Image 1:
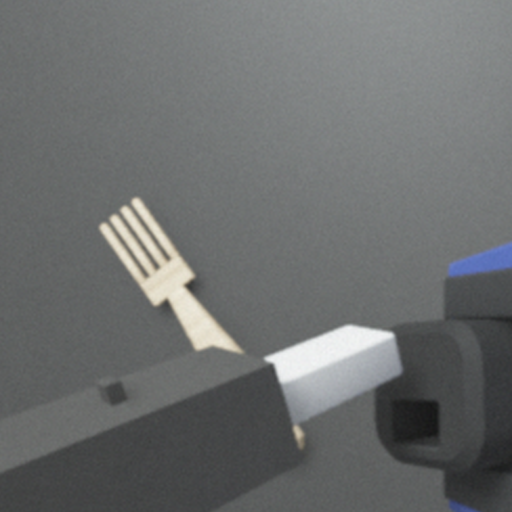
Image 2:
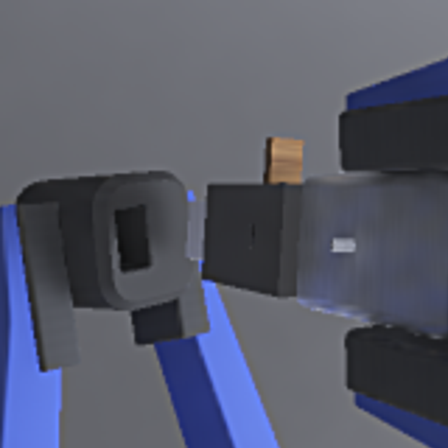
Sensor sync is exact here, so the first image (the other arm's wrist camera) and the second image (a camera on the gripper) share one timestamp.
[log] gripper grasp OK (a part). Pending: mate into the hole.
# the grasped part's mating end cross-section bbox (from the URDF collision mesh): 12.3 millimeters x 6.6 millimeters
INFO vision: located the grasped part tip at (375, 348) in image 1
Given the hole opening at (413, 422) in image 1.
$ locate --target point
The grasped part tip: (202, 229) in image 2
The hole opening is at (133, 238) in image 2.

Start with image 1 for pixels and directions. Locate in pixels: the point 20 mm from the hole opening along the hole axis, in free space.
(298, 435)
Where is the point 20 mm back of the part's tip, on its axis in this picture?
(257, 400)
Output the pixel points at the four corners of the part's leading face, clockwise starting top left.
(349, 326), (394, 333), (402, 372), (358, 361)
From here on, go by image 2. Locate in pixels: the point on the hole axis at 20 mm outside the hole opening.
(197, 238)
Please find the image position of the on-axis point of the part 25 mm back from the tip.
(249, 233)
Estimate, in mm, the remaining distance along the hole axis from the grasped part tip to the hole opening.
6.8 mm
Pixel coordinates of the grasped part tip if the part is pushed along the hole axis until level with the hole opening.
(181, 229)
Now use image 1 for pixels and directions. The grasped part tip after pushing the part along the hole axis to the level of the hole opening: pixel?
(411, 348)
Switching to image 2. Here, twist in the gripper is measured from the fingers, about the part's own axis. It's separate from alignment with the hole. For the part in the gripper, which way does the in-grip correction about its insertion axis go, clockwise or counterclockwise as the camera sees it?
counterclockwise
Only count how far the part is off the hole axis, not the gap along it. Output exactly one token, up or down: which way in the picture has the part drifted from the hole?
up
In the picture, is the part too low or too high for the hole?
It's too high in the picture.
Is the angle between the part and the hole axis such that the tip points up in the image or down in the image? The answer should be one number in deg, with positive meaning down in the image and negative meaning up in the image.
-3
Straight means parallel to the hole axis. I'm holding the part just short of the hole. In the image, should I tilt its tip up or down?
Down
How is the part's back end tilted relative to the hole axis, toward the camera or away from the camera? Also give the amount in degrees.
20 degrees toward
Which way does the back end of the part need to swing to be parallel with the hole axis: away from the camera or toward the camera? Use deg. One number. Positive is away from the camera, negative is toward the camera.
20
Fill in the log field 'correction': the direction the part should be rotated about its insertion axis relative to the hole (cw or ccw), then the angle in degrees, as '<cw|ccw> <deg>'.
ccw 9
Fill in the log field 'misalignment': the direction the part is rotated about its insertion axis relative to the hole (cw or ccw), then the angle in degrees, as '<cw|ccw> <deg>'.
cw 9
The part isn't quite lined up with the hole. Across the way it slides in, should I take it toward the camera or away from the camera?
toward
